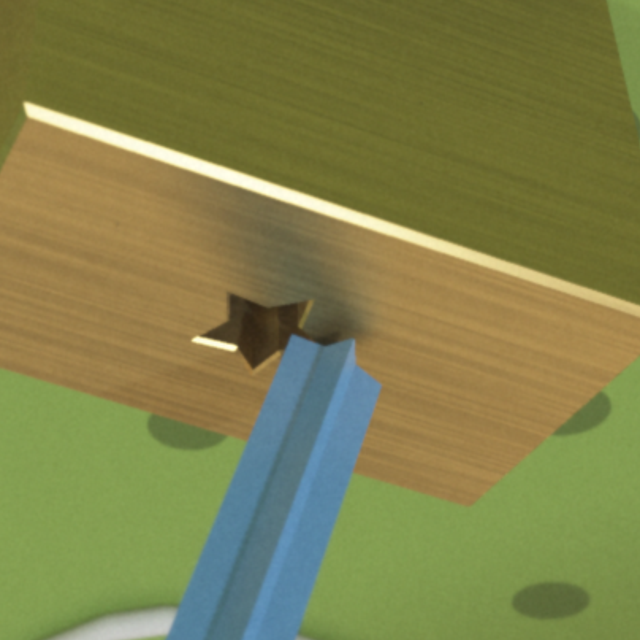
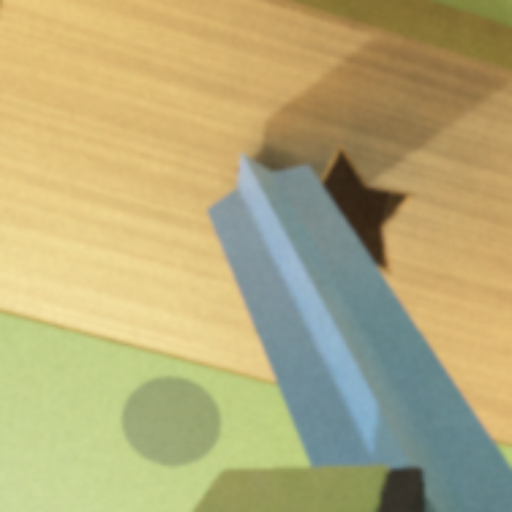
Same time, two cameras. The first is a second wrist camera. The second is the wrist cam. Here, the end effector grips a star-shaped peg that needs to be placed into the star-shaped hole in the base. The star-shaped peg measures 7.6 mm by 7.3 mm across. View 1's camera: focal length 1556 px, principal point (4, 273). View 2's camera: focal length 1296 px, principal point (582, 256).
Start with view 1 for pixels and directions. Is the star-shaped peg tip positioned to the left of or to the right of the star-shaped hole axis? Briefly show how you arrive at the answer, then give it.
Tip at (331, 364), star-shaped hole at (261, 333)
Gap along the axis ≈ 1.1 mm
Pushed straight in, it lands at (330, 353)
Its miss has a component of 68.1 px right
Scale that way ≈ 13.45 px/mm
Offset = 68.1 / 13.45 = 5.1 mm
Final answer: Right

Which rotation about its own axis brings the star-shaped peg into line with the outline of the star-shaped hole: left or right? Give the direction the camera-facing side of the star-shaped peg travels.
Right

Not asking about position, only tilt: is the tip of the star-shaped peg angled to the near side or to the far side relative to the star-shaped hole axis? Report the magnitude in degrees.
Far side, 10 degrees

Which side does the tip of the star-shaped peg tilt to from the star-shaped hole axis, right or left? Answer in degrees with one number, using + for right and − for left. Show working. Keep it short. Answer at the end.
Tip at (331, 364)
20 mm back along its center line: (256, 559)
If it were straight, that would be at (340, 600)
The difference has a component of 82.8 px left
At about 15.21 px/mm, that's 82.8 / 15.21 = 5.4 mm
Its rear end leans asin(5.4 / 20) = 16° that way, so its tip points right
Final answer: 16

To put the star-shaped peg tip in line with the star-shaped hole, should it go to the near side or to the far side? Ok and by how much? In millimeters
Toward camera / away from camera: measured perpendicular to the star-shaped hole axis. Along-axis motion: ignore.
Near side, 2.6 mm

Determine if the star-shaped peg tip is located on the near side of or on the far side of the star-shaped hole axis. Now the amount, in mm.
Far side, 2.6 mm

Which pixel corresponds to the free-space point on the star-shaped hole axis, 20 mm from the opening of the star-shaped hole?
(263, 565)

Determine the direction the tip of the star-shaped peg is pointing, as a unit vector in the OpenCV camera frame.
[0.39, -0.61, 0.69]

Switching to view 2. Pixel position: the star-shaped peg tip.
(263, 199)

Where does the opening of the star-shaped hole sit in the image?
(343, 217)

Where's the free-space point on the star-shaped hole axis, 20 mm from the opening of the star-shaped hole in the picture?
(314, 301)

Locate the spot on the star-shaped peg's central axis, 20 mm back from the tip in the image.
(323, 312)

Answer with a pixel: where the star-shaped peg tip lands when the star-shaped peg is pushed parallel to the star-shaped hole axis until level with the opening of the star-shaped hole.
(265, 196)

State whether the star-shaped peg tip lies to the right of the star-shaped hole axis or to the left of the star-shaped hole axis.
Left

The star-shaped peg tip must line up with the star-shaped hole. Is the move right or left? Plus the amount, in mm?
Right, 5.4 mm
